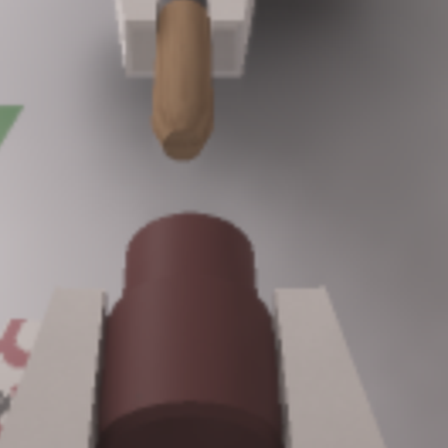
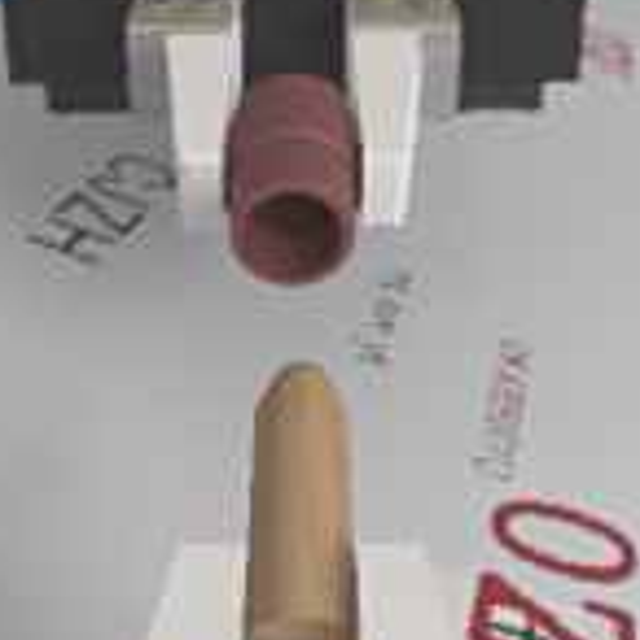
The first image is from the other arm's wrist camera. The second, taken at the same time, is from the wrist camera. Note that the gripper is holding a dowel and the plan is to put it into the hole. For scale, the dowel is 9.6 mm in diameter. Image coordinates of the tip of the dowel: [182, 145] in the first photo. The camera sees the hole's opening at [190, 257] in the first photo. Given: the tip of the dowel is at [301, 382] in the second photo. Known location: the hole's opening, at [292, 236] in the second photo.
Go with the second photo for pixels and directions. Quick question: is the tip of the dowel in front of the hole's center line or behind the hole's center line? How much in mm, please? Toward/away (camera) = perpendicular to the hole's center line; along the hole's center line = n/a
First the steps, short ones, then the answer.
The second photo: tip at [301, 382], hole at [292, 236]
The first photo: tip at [182, 145], hole at [190, 257]
Let g be the gap along the axis, d the offset away from the second photo's camera, and s the offset to the right in the second photo
s ≈ 1.1 mm
In the second photo it looks 15.8 mm out along the axis: 0.52 g + 0.86 d - 0.01 s = 15.8
In the first photo it looks 16.6 mm out along the axis: 0.69 g - 0.72 d - 0.01 s = 16.6
Solving: g = 26.5 mm, d = 2.3 mm
Answer: 2.3 mm behind

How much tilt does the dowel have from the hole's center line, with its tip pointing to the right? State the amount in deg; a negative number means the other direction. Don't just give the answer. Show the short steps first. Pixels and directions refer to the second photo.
Tip at [301, 382]
30 mm back along its center line: [300, 589]
If it were straight, that would be at [300, 589]
The difference has a component of 0.0 px to the left
At about 11.57 px/mm, that's 0.0 / 11.57 = 0.0 mm
Its tail end leans asin(0.0 / 30) = 0° that way
Answer: 0

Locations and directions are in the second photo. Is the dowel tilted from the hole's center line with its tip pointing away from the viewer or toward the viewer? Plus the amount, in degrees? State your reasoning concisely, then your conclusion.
If it were straight, the dowel would be seen about 38° from end-on
It's seen about 38° from end-on
Its tail end leans 38 - 38 = 0°
Answer: 0°
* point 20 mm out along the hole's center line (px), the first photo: [190, 159]
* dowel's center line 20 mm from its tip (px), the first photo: [183, 73]
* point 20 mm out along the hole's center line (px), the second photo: [291, 328]
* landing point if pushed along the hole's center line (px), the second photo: [301, 253]
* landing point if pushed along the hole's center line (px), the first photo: [181, 272]
